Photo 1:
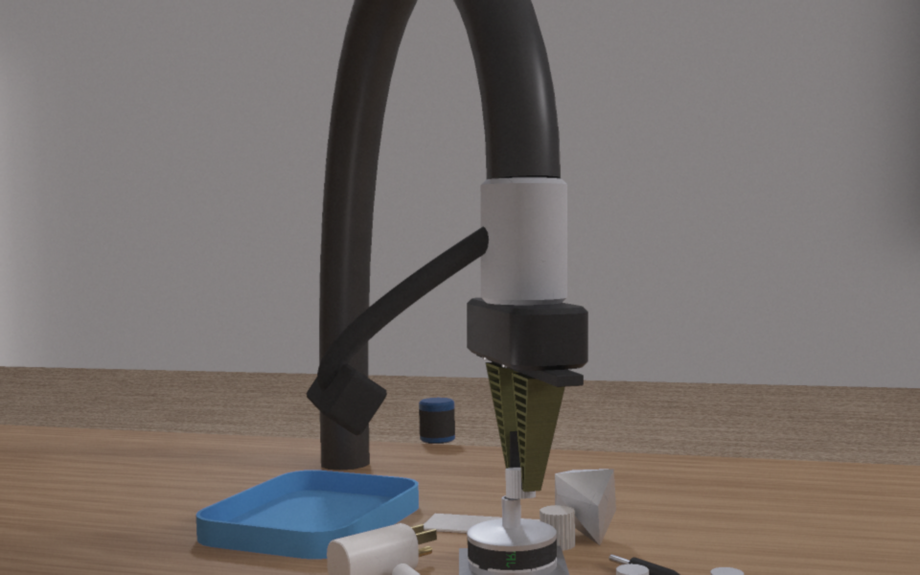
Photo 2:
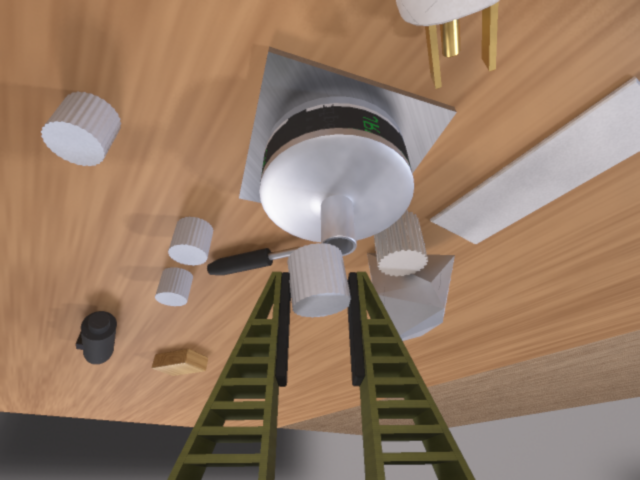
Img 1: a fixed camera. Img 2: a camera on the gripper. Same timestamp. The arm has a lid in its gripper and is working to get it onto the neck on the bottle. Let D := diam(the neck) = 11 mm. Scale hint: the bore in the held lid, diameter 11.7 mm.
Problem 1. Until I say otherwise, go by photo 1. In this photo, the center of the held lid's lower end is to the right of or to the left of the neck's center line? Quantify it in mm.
5.6 mm right
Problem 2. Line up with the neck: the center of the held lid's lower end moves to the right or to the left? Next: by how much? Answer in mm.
5.6 mm left
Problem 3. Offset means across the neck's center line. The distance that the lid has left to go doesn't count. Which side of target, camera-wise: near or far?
Near.
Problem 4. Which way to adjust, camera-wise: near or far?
Far.
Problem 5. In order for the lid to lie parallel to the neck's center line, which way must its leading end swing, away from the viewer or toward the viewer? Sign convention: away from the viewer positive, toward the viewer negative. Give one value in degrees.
+8
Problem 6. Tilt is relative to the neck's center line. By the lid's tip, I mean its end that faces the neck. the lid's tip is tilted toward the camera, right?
yes
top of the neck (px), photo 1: (511, 497)
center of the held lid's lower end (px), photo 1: (520, 496)
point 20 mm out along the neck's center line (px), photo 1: (510, 464)
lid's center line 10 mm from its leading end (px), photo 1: (520, 479)
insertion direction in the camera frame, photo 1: [0.02, 1.00, 0.06]
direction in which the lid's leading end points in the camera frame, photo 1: [0.01, 1.00, -0.08]
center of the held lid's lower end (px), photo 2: (314, 258)
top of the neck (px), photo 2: (338, 246)
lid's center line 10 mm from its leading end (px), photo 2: (319, 287)
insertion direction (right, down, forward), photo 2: [-0.01, -0.80, 0.59]
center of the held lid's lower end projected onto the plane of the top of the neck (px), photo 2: (314, 252)
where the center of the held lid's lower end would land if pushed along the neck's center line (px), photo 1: (520, 500)
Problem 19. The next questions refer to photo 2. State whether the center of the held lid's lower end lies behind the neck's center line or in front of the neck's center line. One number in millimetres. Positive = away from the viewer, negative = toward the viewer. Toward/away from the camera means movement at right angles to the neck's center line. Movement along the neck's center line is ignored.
+2.9
